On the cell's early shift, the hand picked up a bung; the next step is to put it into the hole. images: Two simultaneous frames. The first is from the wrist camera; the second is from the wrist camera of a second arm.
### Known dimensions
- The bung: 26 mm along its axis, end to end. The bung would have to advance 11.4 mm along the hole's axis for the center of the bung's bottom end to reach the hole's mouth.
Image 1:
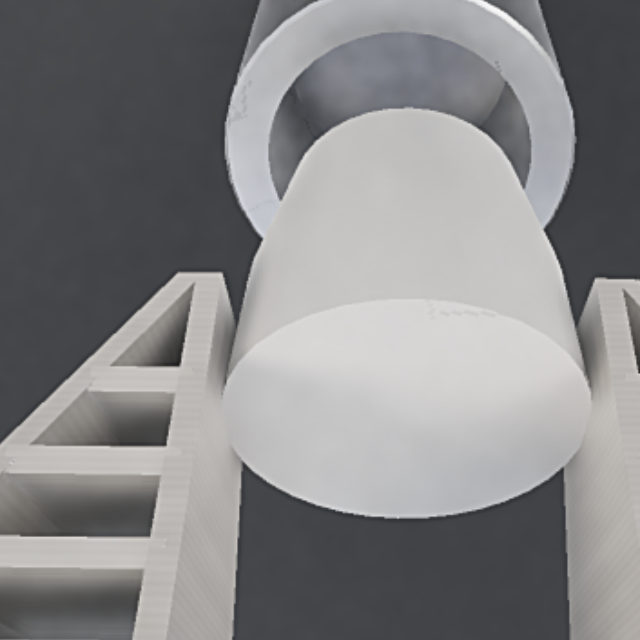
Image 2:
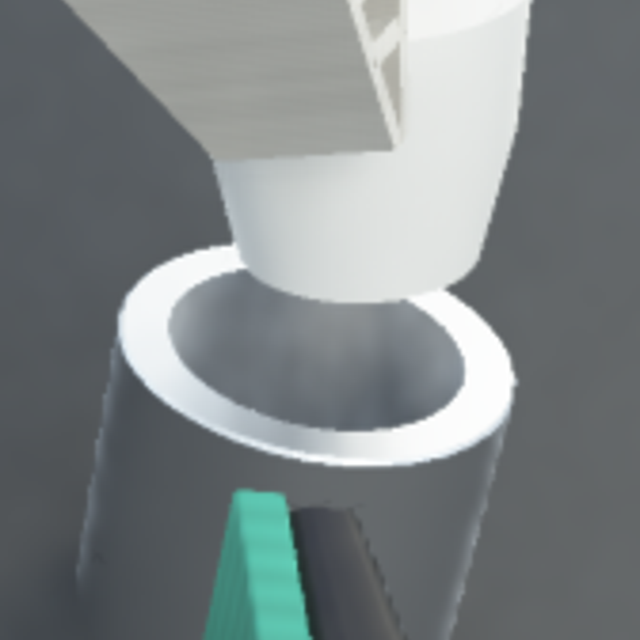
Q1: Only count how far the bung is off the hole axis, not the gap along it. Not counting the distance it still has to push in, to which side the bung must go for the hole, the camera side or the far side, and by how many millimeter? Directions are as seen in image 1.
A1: To the far side, 1.9 mm.

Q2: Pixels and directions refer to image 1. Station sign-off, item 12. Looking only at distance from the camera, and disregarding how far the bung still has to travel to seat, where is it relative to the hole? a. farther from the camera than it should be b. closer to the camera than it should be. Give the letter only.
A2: b

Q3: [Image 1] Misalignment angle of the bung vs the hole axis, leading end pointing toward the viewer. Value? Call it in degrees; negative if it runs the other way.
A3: 10.7

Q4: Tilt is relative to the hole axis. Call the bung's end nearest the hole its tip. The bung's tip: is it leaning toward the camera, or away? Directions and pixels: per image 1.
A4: toward
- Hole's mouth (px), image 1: (399, 161)
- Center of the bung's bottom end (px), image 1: (404, 202)
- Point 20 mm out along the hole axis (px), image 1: (400, 271)
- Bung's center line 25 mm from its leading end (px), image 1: (406, 418)
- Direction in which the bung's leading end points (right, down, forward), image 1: [0.01, -0.78, 0.63]
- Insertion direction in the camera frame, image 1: [0.01, -0.65, 0.76]
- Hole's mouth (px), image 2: (316, 345)
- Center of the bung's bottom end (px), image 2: (357, 247)
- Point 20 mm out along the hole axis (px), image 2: (357, 156)
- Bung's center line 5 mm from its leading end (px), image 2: (358, 197)
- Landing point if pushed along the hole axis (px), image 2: (334, 353)
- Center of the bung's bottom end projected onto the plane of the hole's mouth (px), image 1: (403, 144)

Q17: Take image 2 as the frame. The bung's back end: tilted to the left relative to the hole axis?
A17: Yes

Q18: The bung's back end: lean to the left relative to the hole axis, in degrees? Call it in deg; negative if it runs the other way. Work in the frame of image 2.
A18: 10.4

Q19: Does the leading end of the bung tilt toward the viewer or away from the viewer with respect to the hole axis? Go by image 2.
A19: Toward

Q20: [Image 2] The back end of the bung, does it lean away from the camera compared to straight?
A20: Yes
